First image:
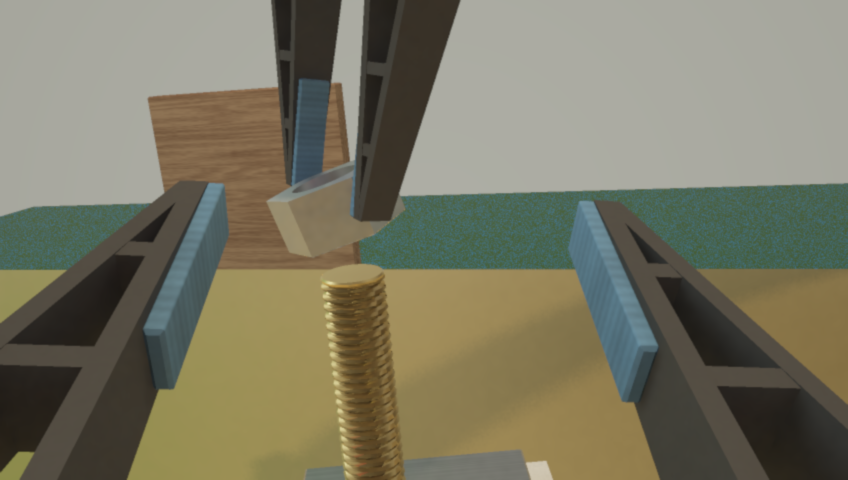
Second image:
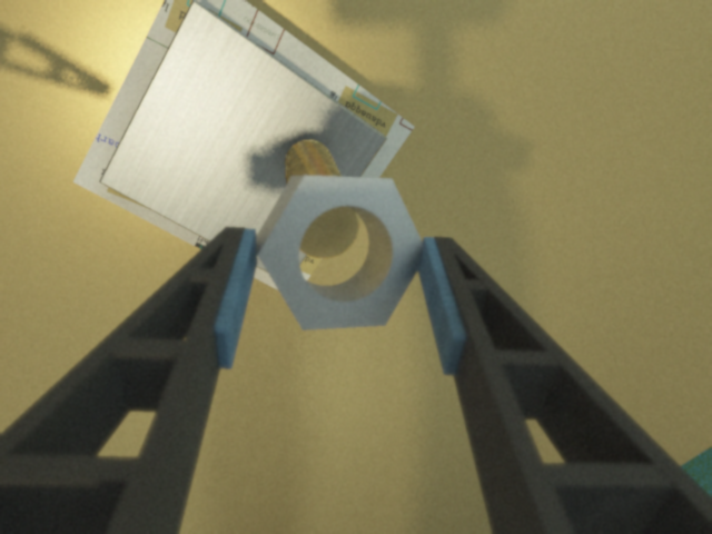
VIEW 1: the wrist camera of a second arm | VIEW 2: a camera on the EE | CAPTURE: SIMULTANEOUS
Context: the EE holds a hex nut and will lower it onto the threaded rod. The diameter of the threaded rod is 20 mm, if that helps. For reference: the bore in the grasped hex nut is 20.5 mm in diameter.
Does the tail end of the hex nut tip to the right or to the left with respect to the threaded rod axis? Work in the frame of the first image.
left
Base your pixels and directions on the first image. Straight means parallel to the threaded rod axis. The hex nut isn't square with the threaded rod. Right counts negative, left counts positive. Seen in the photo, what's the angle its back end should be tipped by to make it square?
-16°
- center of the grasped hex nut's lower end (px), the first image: (347, 231)
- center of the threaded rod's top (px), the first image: (352, 273)
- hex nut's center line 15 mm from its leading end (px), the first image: (327, 185)
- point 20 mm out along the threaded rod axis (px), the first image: (344, 208)
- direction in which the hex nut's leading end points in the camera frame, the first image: [0.35, 0.90, 0.27]
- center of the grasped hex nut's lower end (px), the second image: (328, 244)
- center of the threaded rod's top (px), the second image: (324, 226)
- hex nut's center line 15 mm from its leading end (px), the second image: (344, 253)
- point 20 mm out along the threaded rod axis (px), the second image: (331, 255)
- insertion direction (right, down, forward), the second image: [-0.14, -0.41, 0.90]
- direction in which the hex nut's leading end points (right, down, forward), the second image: [-0.28, -0.17, 0.94]
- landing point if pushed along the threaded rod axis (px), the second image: (324, 226)
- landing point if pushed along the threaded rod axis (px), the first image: (352, 273)
